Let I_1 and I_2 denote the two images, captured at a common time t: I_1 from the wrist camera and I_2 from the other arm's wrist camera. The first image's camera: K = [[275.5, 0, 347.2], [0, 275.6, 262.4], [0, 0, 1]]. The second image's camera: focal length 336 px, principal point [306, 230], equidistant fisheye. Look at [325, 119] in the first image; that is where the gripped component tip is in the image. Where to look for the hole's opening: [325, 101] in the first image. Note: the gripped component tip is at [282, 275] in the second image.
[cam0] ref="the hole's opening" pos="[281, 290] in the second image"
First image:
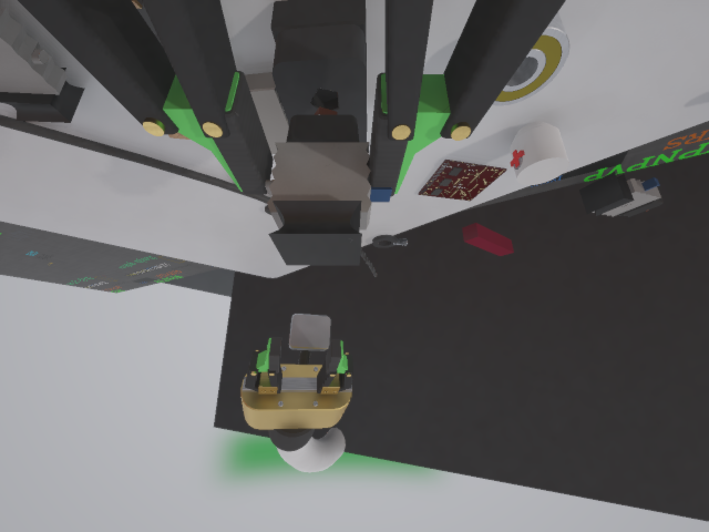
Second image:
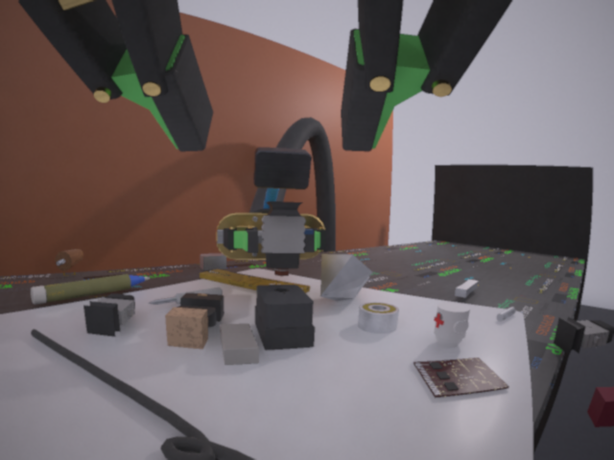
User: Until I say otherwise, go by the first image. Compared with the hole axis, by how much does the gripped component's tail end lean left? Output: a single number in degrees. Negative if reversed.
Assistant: 0
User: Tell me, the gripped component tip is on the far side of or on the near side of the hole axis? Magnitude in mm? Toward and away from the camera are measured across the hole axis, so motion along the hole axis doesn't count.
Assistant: 2.2 mm to the near side
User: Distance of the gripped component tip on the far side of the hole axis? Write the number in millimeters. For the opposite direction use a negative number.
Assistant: -2.2
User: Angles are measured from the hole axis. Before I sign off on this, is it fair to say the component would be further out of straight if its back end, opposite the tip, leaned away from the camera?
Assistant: No
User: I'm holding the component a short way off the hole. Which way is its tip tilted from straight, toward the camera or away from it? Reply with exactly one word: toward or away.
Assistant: away
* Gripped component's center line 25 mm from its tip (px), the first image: [323, 169]
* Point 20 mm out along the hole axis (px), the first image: [324, 139]
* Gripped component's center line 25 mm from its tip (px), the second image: [282, 243]
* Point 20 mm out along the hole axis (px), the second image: [282, 265]
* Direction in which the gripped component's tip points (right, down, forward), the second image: [-0.03, 1.00, 0.03]
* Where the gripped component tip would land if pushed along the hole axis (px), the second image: [281, 289]
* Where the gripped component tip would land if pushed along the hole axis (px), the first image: [326, 96]
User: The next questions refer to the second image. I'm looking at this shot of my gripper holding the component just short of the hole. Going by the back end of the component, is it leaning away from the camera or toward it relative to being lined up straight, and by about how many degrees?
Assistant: Away from the camera, 3°
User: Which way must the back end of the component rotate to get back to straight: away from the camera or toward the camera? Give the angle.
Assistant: Toward the camera, 3°
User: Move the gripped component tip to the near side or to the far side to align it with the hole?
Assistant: Near side
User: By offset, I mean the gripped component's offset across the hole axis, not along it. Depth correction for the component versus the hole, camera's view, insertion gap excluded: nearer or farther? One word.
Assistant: nearer
